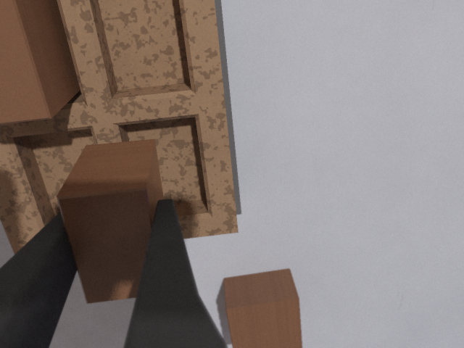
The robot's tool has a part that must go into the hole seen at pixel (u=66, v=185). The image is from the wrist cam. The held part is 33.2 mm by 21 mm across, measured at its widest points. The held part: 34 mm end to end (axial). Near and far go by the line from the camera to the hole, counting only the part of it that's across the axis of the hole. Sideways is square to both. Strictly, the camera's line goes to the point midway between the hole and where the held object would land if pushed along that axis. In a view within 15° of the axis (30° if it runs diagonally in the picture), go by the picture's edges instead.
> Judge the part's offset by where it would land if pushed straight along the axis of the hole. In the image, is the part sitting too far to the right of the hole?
Yes

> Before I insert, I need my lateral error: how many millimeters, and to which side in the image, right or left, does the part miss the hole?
19 mm, right

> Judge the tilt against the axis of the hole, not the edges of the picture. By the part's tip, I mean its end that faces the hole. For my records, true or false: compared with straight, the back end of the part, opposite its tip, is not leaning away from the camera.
True

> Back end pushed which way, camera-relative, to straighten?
Away from the camera.

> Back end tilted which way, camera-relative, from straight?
Toward the camera.

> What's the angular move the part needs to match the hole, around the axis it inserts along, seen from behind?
1.9 degrees counterclockwise

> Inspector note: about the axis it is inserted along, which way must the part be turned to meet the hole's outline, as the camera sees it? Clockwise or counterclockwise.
counterclockwise

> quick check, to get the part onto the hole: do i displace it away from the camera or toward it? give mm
away from the camera, 14 mm

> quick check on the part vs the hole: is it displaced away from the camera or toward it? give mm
toward the camera, 14 mm
